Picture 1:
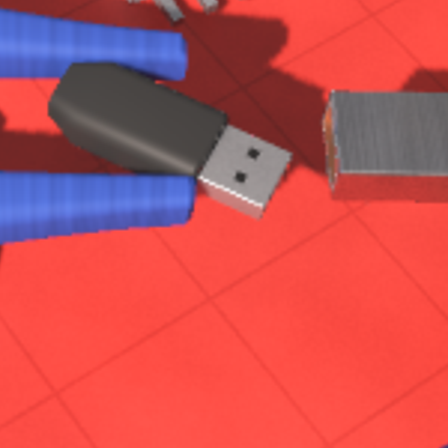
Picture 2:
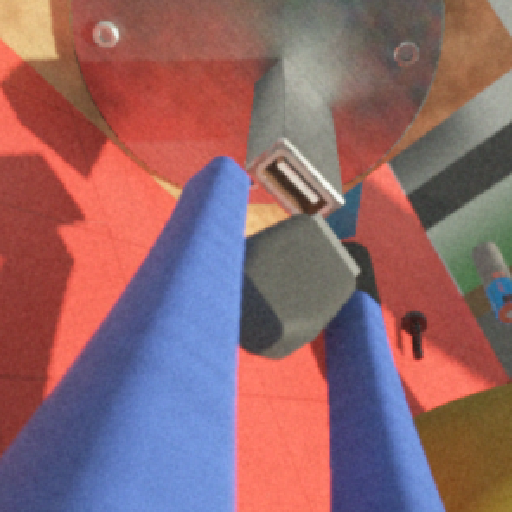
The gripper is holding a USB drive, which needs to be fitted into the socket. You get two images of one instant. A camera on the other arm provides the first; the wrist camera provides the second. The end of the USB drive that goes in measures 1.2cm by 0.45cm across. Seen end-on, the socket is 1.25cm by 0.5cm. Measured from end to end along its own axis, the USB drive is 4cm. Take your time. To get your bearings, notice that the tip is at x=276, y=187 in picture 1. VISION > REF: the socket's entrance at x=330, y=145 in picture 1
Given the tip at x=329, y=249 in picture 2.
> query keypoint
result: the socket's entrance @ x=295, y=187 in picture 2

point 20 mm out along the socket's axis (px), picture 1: x=211, y=143
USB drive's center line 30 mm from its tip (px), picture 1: x=112, y=112
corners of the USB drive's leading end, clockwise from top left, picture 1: x=293, y=152, x=288, y=167, x=260, y=221, x=264, y=207
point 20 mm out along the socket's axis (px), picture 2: x=296, y=250
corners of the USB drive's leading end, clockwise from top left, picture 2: x=298, y=227, x=319, y=212, x=361, y=270, x=340, y=285
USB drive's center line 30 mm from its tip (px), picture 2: x=272, y=291
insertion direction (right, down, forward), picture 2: [0.00, -0.58, 0.81]
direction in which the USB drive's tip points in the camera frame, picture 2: [0.29, -0.22, 0.93]
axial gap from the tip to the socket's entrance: 10 mm
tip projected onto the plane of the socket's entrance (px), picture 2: x=326, y=219
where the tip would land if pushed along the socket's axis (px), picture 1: x=335, y=188
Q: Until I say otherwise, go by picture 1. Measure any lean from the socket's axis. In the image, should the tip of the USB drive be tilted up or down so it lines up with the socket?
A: up
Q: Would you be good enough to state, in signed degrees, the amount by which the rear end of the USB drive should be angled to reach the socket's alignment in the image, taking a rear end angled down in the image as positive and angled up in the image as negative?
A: +24°
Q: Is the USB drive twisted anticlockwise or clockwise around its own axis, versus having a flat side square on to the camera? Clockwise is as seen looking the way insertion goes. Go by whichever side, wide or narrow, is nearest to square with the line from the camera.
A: anticlockwise
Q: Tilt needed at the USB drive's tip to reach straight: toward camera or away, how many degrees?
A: Away, 15°
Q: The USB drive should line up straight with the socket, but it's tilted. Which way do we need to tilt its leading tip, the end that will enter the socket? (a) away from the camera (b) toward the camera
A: a
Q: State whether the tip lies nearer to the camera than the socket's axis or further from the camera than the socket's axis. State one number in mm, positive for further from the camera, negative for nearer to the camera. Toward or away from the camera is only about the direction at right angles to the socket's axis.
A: -5
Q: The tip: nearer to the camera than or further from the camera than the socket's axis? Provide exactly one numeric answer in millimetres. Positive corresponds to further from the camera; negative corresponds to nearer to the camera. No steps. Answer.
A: -5
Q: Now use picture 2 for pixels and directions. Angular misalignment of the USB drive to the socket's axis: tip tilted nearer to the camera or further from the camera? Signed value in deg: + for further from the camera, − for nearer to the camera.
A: 23
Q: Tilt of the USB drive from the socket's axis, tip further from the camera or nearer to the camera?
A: further
